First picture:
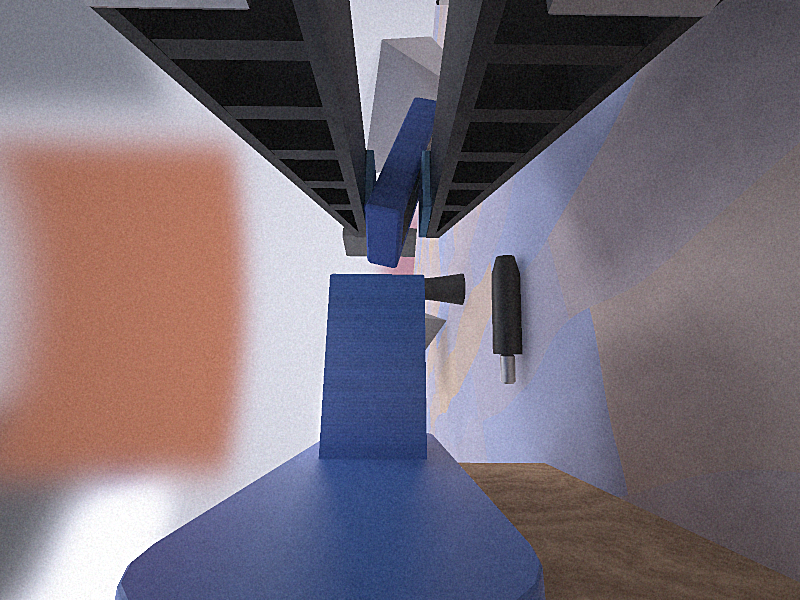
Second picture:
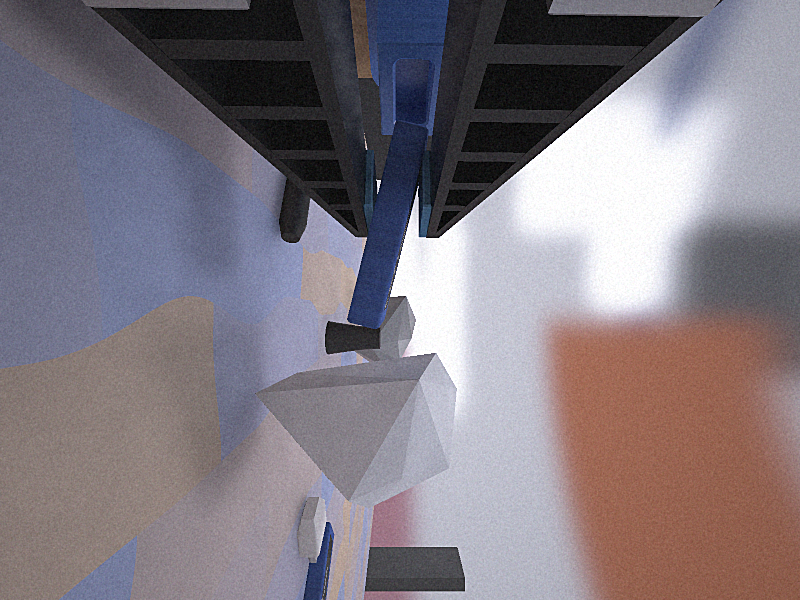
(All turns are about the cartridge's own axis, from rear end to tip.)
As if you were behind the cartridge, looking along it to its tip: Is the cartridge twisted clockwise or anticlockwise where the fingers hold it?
anticlockwise
